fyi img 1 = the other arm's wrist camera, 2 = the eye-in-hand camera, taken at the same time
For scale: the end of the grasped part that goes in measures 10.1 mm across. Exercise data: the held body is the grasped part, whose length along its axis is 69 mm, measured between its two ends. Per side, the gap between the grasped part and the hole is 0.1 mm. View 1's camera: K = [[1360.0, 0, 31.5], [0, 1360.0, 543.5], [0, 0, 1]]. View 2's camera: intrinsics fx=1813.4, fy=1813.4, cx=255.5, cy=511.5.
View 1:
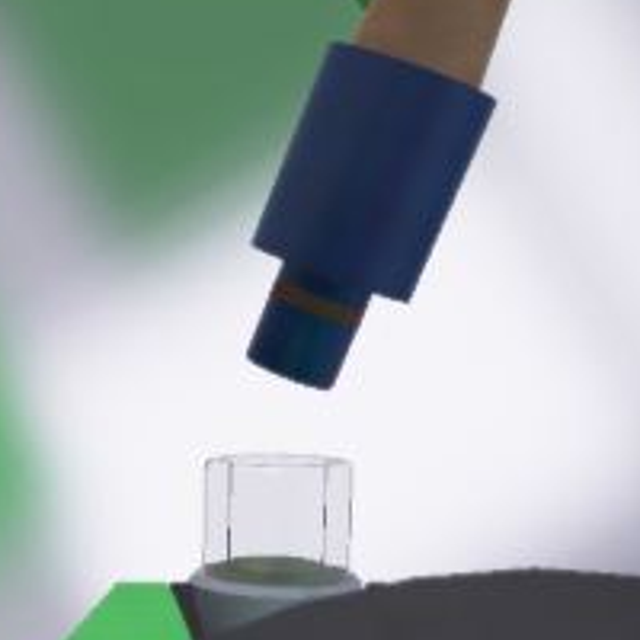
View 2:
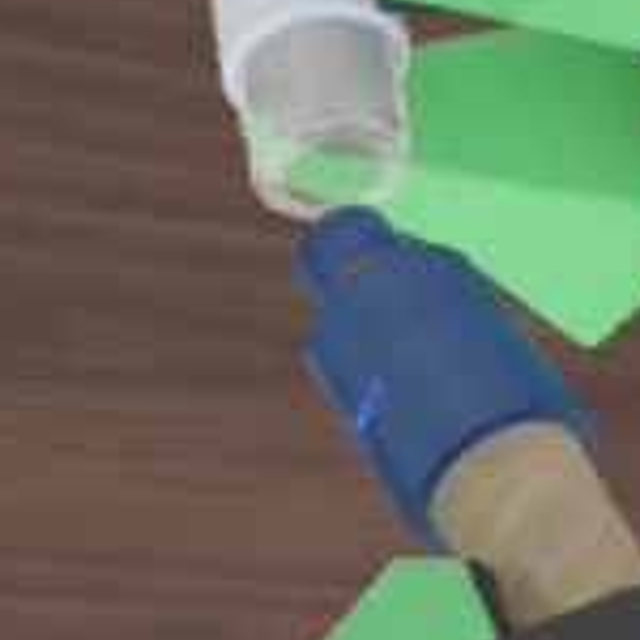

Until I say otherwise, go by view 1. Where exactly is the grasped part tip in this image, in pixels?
(288, 373)

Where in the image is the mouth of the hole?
(278, 459)

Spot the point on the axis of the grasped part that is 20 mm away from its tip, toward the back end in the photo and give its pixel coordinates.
(363, 191)

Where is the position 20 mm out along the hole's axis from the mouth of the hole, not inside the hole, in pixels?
(284, 269)

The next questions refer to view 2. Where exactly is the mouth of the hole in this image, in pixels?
(334, 173)

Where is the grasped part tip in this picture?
(341, 244)

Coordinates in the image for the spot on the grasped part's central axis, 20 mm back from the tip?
(437, 384)

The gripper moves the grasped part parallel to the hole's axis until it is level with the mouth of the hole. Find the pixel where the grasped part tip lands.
(328, 165)

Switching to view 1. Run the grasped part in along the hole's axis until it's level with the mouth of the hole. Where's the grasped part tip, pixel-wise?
(285, 458)

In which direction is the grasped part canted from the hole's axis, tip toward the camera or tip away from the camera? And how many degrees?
away, 6°

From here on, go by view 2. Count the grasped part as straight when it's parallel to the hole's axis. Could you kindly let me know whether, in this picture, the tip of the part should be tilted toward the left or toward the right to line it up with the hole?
The tip should be tilted toward the right.

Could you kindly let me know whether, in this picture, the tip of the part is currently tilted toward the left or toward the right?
The tip is tilted toward the left.
